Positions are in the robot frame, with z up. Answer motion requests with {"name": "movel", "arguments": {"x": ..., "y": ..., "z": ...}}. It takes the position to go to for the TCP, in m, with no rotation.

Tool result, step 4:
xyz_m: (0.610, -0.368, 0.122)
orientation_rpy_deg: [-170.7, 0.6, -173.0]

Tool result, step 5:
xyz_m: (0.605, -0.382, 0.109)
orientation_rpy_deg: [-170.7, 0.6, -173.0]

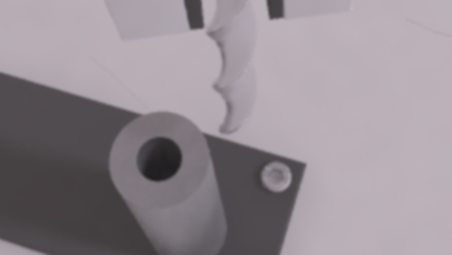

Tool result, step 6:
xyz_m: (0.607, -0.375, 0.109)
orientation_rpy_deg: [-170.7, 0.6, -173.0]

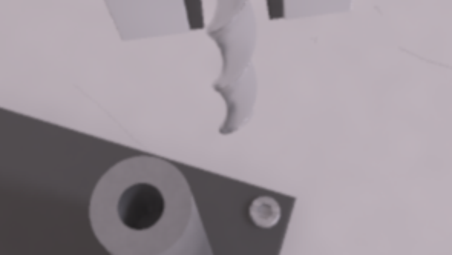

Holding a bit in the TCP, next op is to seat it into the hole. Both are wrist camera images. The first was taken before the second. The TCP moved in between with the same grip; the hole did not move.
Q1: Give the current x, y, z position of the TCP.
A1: (0.607, -0.375, 0.109)
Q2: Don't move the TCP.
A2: {"name": "movel", "arguments": {"x": 0.607, "y": -0.375, "z": 0.109}}
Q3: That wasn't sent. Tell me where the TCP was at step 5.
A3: (0.605, -0.382, 0.109)
